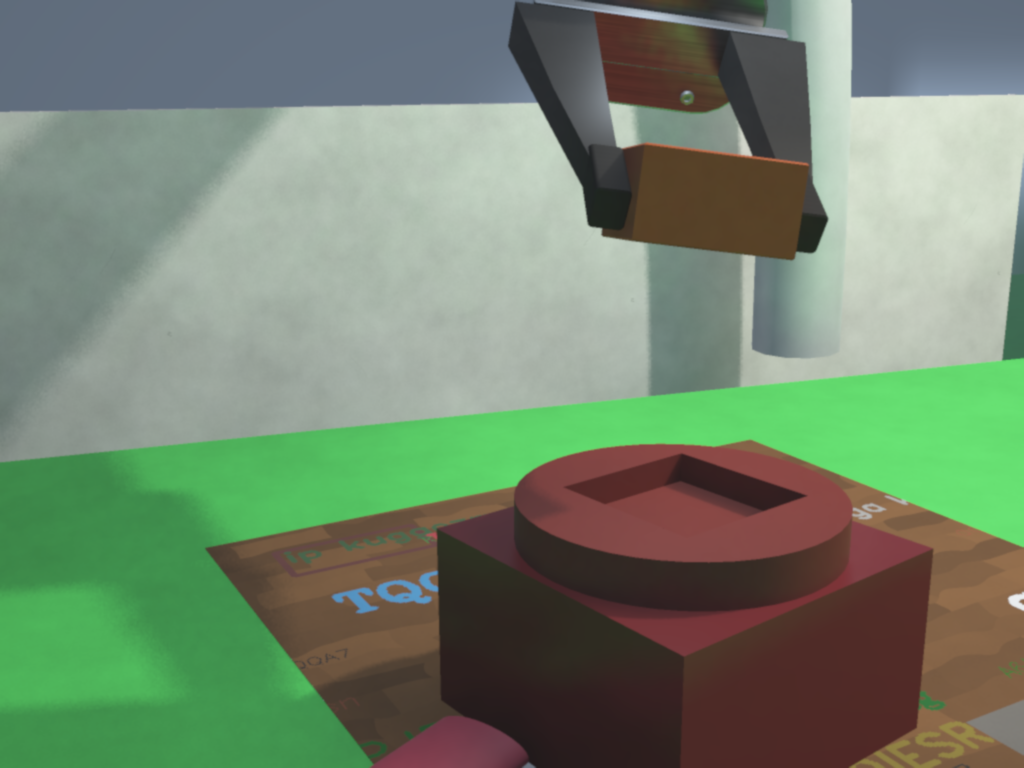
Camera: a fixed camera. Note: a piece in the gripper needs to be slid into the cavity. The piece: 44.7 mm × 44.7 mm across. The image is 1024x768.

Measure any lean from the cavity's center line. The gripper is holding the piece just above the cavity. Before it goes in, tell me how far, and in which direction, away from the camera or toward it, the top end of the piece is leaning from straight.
8 degrees, away from the camera
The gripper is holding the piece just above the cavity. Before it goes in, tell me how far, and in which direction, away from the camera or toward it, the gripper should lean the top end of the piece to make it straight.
8 degrees, toward the camera
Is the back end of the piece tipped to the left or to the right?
right
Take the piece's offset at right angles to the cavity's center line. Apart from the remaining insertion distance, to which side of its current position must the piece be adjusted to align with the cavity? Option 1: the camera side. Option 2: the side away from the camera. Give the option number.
1
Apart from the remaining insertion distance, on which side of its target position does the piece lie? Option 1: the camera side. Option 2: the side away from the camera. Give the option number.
2
